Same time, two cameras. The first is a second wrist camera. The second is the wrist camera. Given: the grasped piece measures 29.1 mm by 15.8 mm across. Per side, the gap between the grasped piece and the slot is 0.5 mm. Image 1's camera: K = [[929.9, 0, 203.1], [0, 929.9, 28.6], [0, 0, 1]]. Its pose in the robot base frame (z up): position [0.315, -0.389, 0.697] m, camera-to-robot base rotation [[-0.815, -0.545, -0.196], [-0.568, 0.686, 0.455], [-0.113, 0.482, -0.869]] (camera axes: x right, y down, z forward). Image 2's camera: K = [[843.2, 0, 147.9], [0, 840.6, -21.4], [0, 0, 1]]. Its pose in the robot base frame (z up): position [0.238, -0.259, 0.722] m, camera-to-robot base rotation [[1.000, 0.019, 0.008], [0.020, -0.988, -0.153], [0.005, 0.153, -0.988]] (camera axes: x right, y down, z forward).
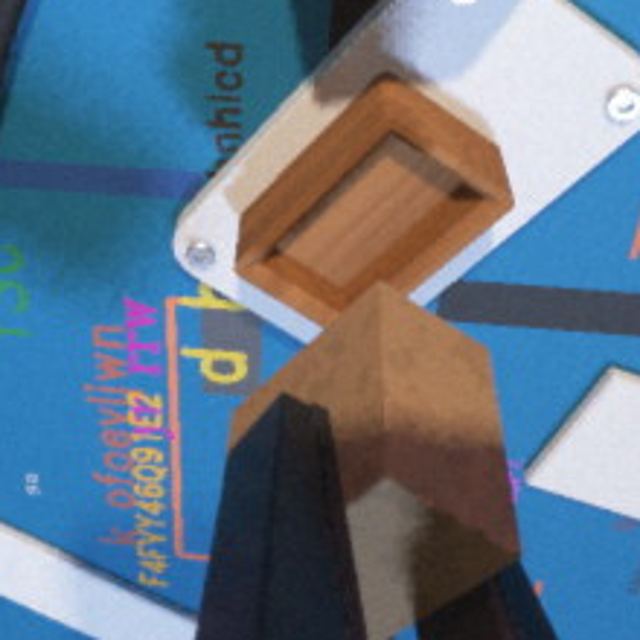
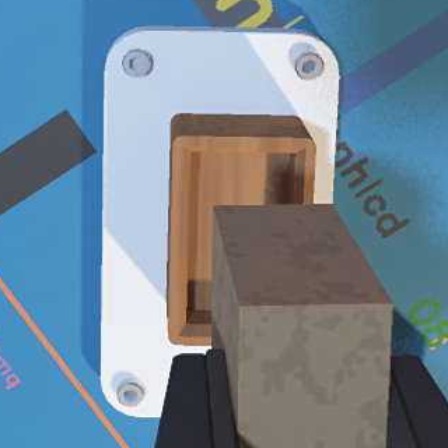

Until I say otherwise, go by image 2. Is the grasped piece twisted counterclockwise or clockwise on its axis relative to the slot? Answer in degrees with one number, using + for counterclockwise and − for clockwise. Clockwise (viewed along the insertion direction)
1
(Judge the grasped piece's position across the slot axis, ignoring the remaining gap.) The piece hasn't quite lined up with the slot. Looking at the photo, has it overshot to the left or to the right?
It has overshot to the right.
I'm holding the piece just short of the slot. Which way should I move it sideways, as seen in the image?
Left.
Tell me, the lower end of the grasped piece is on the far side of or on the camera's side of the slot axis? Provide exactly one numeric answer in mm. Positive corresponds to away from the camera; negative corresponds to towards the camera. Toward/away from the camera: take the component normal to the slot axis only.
-2
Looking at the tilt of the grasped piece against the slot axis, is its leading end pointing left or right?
Left
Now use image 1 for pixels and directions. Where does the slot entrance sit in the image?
(368, 238)
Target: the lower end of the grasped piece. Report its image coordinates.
(354, 380)
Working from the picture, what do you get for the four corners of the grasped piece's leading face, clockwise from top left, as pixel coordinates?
(232, 409), (379, 278), (488, 347), (332, 468)
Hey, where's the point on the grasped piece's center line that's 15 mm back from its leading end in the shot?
(354, 492)
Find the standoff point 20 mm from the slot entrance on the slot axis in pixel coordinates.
(374, 348)
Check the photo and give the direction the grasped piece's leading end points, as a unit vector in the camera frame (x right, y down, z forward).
[0.14, -0.47, 0.87]
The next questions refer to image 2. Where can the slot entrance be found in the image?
(240, 243)
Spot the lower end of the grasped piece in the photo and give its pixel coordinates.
(270, 307)
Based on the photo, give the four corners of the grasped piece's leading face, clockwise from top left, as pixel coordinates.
(212, 204), (332, 203), (325, 404), (210, 407)
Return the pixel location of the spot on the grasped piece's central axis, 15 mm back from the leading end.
(293, 376)
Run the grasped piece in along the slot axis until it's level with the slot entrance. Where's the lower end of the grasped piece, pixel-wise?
(248, 228)
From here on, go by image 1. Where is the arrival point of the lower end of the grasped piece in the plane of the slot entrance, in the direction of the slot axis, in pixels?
(349, 245)
